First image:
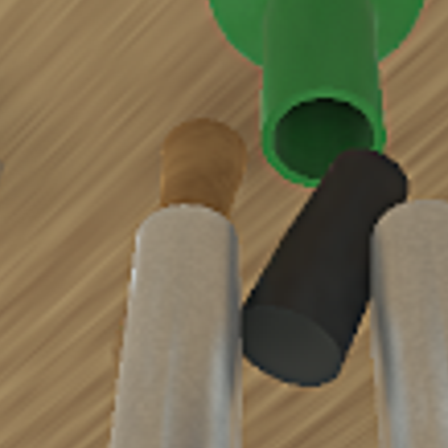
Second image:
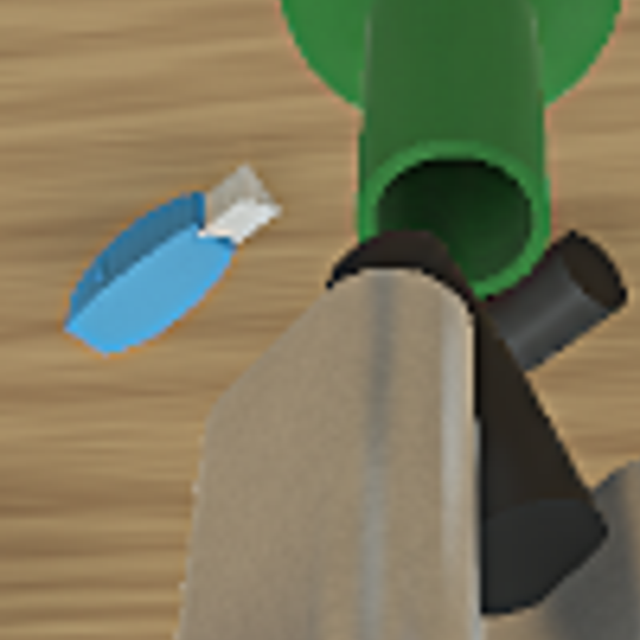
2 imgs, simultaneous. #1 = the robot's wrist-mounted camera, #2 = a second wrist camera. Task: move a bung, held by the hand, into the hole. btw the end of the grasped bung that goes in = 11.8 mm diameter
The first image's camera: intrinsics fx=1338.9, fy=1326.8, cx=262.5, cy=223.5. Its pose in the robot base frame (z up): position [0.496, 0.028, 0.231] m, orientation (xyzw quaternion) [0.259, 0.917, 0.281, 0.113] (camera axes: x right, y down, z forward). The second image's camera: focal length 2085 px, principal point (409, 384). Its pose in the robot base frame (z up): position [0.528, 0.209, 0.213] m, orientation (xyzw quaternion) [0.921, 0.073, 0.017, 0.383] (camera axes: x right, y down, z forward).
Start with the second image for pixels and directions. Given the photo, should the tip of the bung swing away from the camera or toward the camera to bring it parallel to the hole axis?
away

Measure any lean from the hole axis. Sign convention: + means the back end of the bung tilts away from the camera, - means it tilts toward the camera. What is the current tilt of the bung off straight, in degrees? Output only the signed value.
+10

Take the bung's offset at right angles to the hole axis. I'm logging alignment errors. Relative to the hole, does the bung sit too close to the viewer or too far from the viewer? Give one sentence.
It sits too close to the viewer.

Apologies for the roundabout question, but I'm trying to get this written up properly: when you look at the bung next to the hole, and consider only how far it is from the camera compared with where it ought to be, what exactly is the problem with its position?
It's too close to the camera

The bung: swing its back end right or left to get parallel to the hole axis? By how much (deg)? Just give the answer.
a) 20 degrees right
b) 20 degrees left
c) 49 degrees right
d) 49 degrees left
b

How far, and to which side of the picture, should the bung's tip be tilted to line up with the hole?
20° to the right
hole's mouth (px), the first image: (323, 139)
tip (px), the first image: (370, 179)
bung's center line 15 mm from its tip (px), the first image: (327, 265)
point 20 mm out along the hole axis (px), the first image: (327, 242)
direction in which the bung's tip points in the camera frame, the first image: [0.37, -0.67, 0.65]
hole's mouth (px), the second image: (453, 222)
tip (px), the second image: (388, 277)
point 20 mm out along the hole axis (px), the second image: (455, 382)
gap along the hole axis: 10 mm
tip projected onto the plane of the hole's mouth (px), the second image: (390, 199)
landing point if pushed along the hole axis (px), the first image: (365, 129)
